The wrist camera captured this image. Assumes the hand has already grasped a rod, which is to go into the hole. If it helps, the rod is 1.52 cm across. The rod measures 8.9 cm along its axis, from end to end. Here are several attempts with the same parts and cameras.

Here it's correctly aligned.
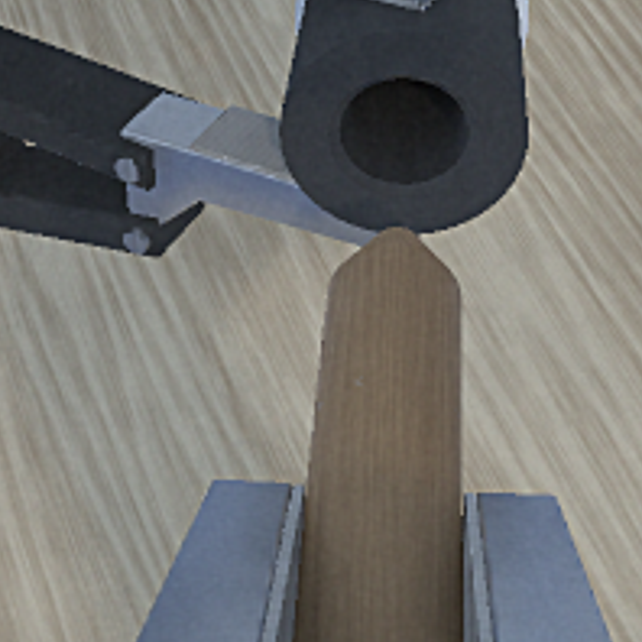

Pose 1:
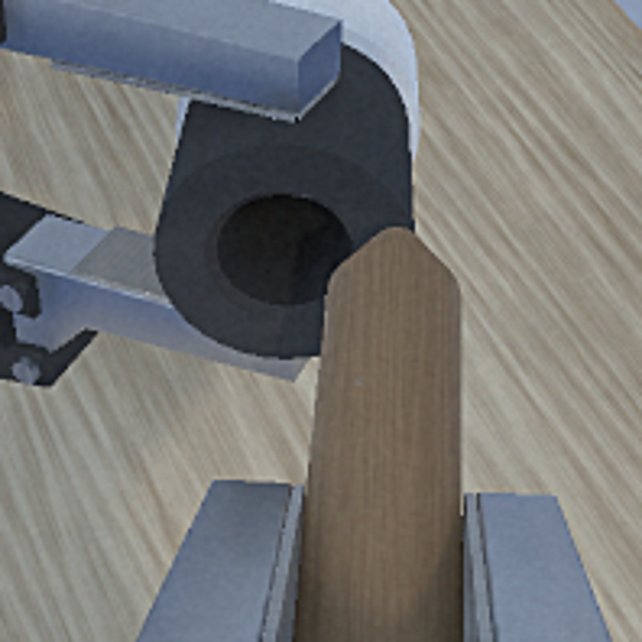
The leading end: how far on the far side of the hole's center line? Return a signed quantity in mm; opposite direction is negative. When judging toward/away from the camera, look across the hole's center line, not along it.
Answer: -7
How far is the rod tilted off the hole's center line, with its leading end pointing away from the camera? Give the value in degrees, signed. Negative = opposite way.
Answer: -5
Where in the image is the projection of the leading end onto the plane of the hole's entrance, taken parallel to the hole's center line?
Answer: (396, 218)

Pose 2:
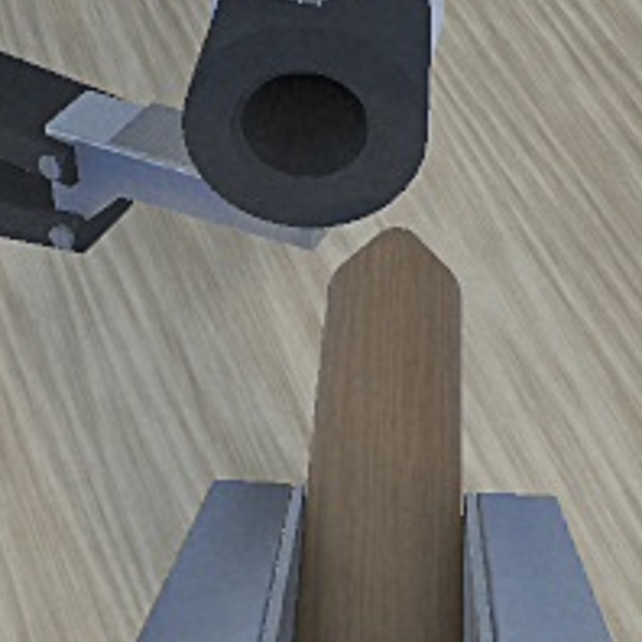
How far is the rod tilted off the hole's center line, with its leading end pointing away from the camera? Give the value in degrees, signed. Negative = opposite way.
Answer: 0
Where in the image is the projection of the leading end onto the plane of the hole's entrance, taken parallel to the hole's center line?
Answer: (403, 134)

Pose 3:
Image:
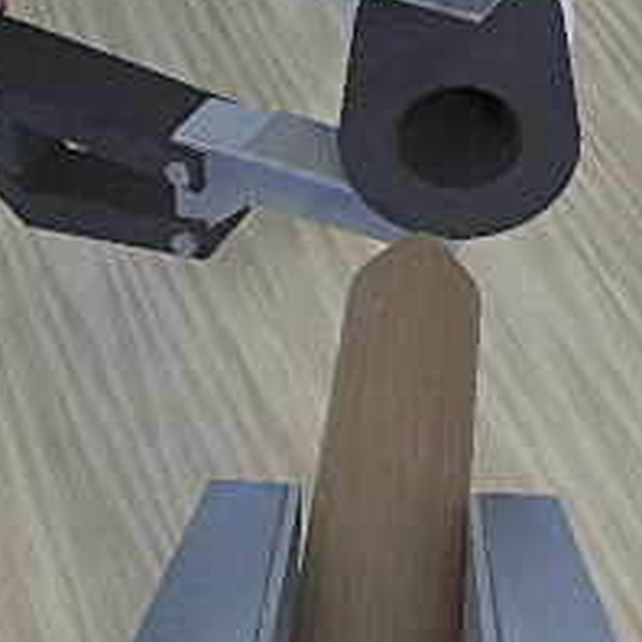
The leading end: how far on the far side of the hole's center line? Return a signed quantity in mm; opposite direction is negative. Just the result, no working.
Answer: -2
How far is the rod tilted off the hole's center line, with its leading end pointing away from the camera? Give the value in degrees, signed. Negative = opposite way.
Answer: 1
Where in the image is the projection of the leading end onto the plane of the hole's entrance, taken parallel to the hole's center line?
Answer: (425, 131)

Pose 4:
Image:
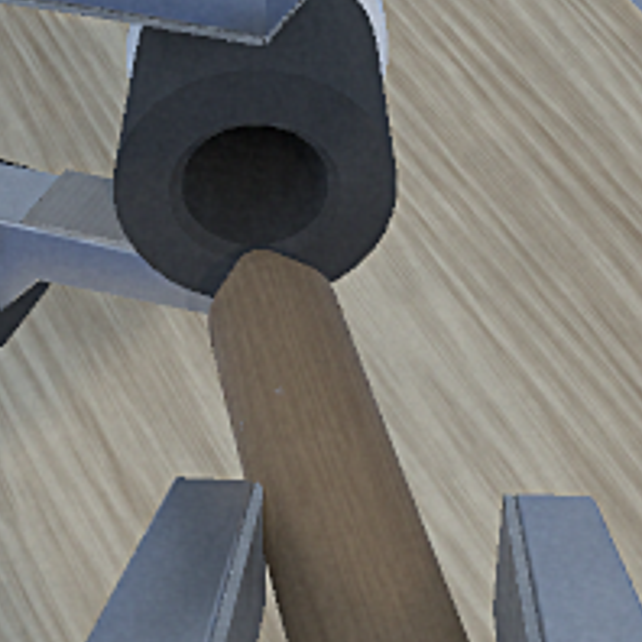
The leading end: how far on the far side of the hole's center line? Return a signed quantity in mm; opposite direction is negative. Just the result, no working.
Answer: 10
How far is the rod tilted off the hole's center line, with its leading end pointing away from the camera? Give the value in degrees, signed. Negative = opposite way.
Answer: 3
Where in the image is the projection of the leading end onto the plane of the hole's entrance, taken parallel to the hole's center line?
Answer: (258, 258)

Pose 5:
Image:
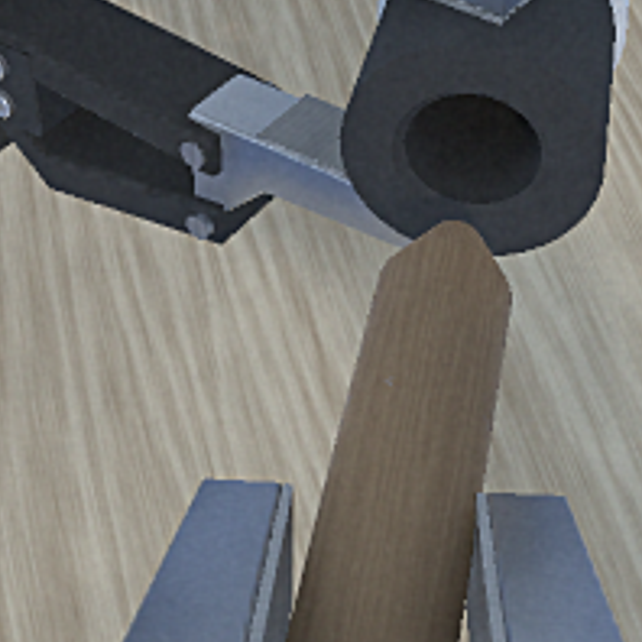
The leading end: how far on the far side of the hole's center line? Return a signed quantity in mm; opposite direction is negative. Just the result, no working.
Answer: 2
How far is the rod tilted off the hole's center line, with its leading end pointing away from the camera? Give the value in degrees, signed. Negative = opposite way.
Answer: 0
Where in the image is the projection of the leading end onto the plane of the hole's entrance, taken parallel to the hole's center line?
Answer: (470, 172)
